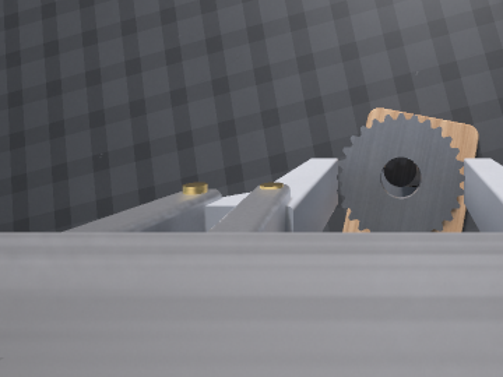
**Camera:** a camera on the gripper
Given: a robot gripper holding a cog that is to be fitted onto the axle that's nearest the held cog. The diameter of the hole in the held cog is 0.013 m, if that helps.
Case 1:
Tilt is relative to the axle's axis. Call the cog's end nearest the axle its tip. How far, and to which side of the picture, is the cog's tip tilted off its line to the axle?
6.9° to the left

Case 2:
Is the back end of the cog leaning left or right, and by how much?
Right, 6.9°

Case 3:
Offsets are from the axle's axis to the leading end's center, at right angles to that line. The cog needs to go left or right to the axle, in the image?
Left

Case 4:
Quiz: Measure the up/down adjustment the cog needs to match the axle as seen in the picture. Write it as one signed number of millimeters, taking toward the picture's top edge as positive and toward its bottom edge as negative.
+2.7 mm

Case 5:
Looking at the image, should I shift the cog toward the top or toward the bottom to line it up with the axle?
Shift it toward the top of the image.
